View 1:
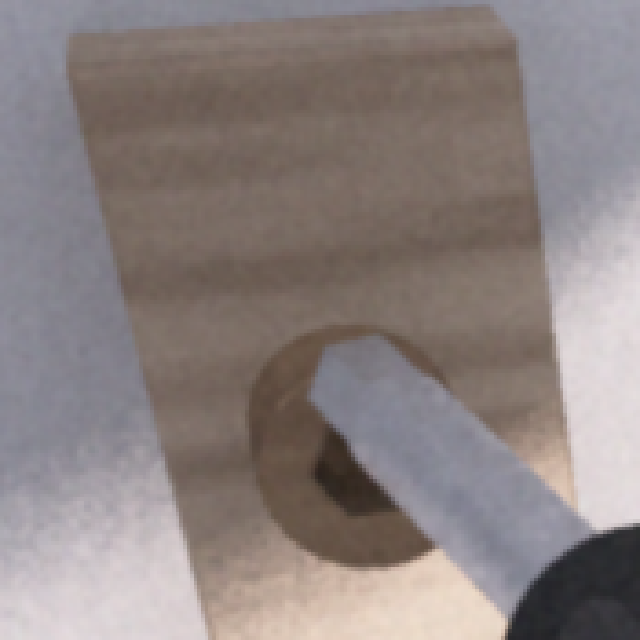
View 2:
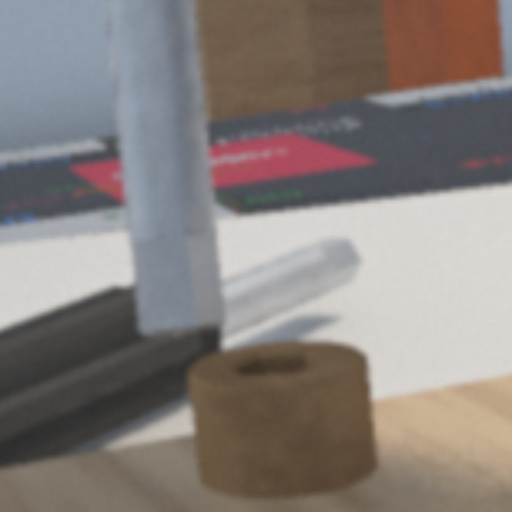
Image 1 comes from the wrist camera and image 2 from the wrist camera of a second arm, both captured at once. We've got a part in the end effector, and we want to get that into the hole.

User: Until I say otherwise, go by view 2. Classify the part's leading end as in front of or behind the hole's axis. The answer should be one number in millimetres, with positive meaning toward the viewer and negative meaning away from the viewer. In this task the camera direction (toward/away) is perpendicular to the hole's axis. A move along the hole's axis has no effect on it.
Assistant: +2.7
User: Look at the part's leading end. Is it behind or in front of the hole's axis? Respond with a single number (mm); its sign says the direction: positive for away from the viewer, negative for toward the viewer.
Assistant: -2.7
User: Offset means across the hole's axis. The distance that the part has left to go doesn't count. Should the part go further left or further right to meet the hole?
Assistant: right
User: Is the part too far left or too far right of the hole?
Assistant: left
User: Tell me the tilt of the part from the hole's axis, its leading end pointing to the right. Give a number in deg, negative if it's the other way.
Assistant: 0
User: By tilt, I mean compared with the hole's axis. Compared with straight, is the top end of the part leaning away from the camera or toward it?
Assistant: Away
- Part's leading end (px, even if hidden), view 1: (359, 383)
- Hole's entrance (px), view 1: (369, 472)
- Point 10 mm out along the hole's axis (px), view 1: (382, 513)
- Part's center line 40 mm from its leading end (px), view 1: (558, 581)
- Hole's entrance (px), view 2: (276, 362)
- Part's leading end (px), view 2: (183, 332)
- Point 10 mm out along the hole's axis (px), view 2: (267, 272)
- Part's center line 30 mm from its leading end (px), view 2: (153, 54)
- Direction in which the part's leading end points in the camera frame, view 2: [0.10, 0.99, -0.04]
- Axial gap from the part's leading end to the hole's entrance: 5.0 mm
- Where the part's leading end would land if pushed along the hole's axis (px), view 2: (188, 377)
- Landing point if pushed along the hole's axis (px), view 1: (353, 364)
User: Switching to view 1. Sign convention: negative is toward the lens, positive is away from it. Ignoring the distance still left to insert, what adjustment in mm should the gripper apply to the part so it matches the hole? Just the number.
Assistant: 9.7
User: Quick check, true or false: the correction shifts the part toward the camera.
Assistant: False
